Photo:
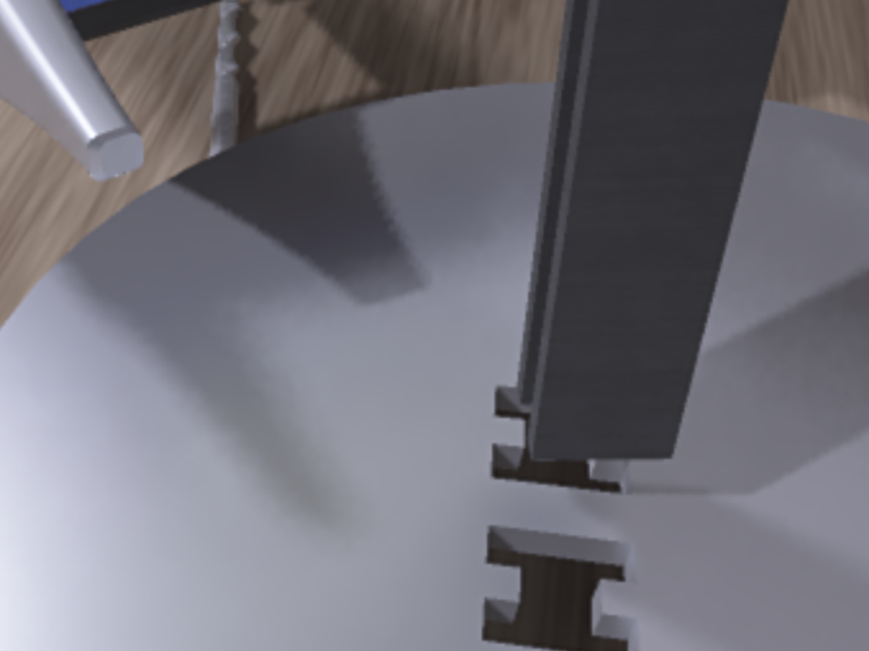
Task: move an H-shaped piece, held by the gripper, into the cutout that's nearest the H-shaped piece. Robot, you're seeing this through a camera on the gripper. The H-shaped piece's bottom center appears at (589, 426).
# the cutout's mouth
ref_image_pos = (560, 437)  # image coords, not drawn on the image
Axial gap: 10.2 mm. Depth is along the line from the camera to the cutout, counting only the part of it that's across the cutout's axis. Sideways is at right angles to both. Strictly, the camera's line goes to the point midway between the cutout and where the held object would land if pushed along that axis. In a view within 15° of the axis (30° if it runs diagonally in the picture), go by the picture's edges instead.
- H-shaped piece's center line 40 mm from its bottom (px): (660, 47)

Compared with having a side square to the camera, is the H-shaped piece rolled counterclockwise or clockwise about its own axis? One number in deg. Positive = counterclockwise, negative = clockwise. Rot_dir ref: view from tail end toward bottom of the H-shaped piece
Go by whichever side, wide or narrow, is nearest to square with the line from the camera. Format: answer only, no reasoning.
+14
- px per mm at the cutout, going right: 8.3
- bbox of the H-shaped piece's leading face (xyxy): [525, 393, 657, 460]

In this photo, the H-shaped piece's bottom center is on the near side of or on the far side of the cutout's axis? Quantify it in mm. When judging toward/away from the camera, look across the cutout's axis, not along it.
near side, 7.7 mm

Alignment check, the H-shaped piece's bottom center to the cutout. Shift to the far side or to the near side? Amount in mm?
far side, 7.7 mm

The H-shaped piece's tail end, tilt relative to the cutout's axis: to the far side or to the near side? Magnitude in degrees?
far side, 8°

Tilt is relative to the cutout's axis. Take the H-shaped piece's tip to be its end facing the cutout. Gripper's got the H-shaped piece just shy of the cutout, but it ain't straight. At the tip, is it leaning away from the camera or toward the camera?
Toward

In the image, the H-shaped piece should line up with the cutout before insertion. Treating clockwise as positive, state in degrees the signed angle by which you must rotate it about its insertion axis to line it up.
+6°
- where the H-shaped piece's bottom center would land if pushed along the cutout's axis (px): (567, 486)

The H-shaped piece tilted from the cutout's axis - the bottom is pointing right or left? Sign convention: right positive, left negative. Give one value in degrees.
+7
